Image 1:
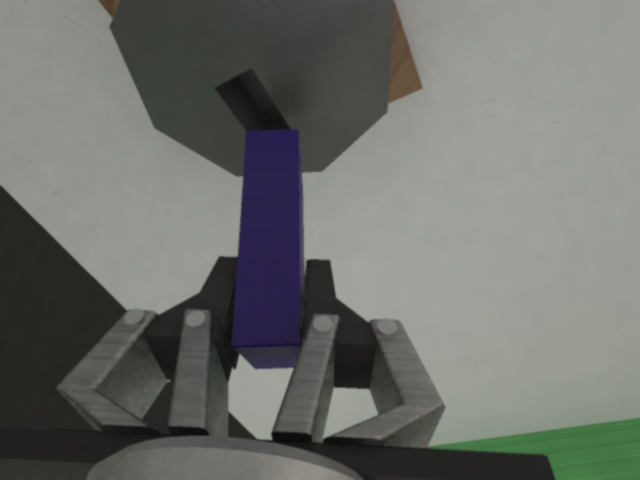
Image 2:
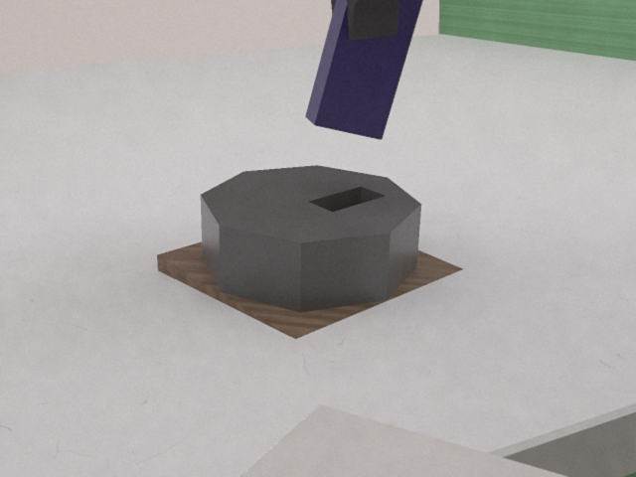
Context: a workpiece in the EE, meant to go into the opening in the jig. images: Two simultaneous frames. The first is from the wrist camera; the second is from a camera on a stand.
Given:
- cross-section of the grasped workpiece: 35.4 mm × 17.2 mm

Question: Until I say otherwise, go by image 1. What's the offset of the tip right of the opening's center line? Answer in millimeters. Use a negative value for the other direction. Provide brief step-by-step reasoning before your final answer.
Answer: Tip at [277, 162], opening at [258, 115]
Gap along the axis ≈ 32.5 mm
Pushed straight in, it lands at [282, 114]
Its miss has a component of 24.6 px right
Scale that way ≈ 2.4 px/mm
Offset = 24.6 / 2.4 = 10.3 mm
=> +10.3
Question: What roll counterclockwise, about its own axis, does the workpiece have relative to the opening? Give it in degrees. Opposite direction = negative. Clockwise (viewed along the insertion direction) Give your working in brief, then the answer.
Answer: Across its tip, its midline runs from [255, 163] to [299, 161]
Matched to the opening, that would run from [259, 168] to [296, 155]
So it's rolled about 26° clockwise
=> -26
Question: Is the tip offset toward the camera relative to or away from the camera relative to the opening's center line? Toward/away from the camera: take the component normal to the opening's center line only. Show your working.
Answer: Image 1: tip at [277, 162], opening at [258, 115]
Image 2: tip at [343, 128], opening at [347, 198]
Let g be the gap along the axis, d the offset away from image 1's camera, and s the offset to the right in image 1
s ≈ 10.2 mm
In image 1 it looks 14.7 mm out along the axis: 0.53 g + 0.84 d - 0.05 s = 14.7
In image 2 it looks 34.0 mm out along the axis: 0.94 g + 0.03 d + 0.34 s = 34.0
Solving: g = 32.6 mm, d = -2.4 mm
=> Toward
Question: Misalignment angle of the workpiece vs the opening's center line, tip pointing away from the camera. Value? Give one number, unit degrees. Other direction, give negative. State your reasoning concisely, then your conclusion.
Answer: Tip at [277, 162]
50 mm back along its center line: [275, 292]
If it were straight, that would be at [265, 271]
The difference has a component of 23.5 px away from the camera
At about 1.95 px/mm, that's 23.5 / 1.95 = 12.1 mm
Its tail end leans asin(12.1 / 50) = 14° that way, so its tip points toward the camera
=> -14
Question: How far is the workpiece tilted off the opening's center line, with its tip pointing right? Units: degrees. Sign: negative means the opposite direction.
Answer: -5
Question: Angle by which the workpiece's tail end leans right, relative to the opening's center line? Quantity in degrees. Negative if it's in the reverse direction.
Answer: +5
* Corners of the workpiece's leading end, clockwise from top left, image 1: [247, 130], [297, 129], [301, 188], [262, 189]
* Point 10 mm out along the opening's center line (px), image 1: [255, 128]
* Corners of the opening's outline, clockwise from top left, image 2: [307, 201], [361, 186], [386, 195], [332, 212]
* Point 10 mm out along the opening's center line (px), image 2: [348, 179]
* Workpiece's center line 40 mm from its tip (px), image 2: [365, 48]
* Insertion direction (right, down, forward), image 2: [-0.02, 0.92, 0.39]
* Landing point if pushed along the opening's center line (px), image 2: [340, 191]
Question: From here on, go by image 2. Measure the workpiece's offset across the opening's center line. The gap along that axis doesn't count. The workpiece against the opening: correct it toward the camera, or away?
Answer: toward the camera
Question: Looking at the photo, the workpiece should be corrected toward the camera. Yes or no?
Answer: Yes
